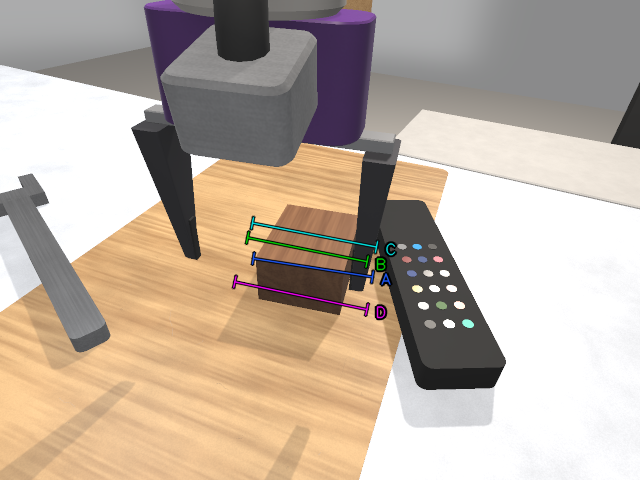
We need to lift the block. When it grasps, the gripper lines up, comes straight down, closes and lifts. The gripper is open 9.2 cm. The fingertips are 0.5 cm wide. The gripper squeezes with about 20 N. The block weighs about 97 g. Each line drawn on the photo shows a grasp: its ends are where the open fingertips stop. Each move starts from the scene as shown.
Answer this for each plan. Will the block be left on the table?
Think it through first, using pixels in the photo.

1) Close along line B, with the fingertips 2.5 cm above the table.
Open fingertips: (247, 237) and (367, 261)
Way in: clear.
The fingers overlap it by 1.3 cm from their tips.
Width at the pads: 5.9 cm
Once gripped, the pads press on it head-on.
Weight: about 97 g
Center of mass: (311, 255), 0.2 cm horizontally from the middle of where it's gripped
The pads can hold that.
Answer: No

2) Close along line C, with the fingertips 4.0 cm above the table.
Open fingertips: (252, 223) and (376, 247)
Way in: clear.
Between the pads: nothing. They close 0.2 cm short of it.
Answer: Yes
